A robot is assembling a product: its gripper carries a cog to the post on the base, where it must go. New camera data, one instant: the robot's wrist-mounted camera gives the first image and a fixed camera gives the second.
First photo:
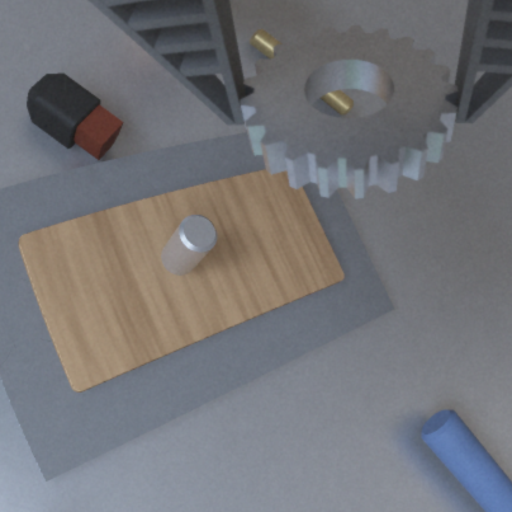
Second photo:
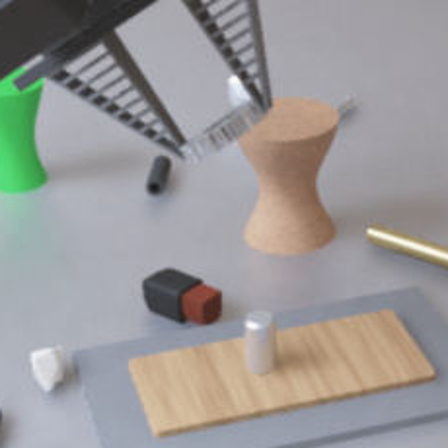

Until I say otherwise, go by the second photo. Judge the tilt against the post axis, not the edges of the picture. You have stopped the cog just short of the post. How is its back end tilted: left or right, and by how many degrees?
Left, 30.7°
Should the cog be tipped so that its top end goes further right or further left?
right
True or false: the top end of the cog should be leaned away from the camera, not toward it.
False
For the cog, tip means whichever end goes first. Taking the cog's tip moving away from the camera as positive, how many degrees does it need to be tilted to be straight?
17.2°
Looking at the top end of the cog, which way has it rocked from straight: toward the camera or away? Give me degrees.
Away from the camera, 17.2°
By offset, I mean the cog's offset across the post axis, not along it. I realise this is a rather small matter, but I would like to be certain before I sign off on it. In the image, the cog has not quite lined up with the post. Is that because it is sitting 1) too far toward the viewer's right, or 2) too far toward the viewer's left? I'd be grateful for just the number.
2
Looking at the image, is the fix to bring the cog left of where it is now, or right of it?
The fix is to bring it right.
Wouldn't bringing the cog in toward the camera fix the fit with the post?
No
